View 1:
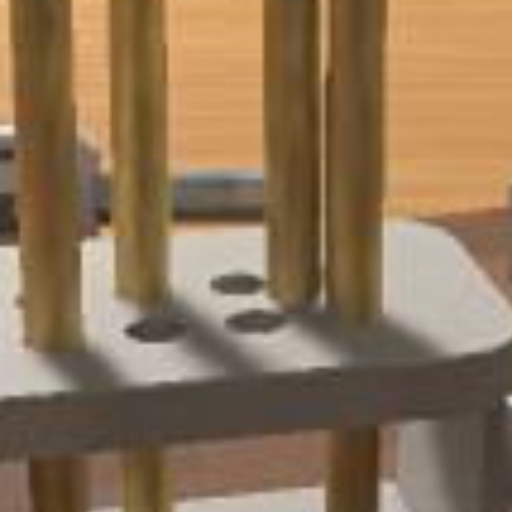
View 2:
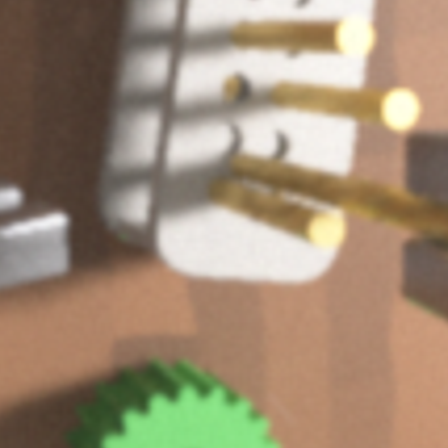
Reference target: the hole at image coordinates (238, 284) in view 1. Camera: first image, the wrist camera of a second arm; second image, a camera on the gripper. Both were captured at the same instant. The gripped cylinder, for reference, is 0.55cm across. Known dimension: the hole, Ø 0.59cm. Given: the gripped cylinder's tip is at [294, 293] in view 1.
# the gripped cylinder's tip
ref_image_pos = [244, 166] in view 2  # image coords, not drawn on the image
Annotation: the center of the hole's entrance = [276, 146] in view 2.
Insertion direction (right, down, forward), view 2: [-0.45, -0.03, 0.89]
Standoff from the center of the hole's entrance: 1 mm
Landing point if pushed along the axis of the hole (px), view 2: [241, 165]
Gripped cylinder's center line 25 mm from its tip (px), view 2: [306, 183]

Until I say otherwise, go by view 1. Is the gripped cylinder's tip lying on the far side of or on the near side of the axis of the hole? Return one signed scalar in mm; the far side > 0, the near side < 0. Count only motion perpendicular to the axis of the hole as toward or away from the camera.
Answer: -6

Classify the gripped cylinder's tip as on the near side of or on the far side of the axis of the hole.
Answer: Near side
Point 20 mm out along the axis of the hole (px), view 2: [327, 157]
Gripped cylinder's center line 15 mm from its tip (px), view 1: [293, 145]

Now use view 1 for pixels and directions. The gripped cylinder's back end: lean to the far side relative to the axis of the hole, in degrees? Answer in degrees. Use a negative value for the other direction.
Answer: -0.2
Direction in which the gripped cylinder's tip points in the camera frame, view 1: [0.00, 0.96, 0.27]
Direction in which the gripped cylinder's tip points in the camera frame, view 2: [-0.45, -0.02, 0.89]

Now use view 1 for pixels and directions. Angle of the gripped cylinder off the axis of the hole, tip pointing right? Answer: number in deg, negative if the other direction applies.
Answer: 0.5
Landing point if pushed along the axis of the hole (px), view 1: [294, 305]

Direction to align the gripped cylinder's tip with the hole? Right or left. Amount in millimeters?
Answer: Left, 6 mm

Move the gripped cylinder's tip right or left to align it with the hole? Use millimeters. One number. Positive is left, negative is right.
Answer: 6

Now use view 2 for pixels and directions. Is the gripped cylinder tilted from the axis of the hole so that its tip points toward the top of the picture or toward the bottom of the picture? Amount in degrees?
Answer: Down, 0.5 degrees

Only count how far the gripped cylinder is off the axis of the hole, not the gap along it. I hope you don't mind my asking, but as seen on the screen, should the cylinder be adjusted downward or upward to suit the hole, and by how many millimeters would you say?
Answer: Upward, 5 mm

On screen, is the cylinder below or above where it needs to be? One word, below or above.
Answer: below
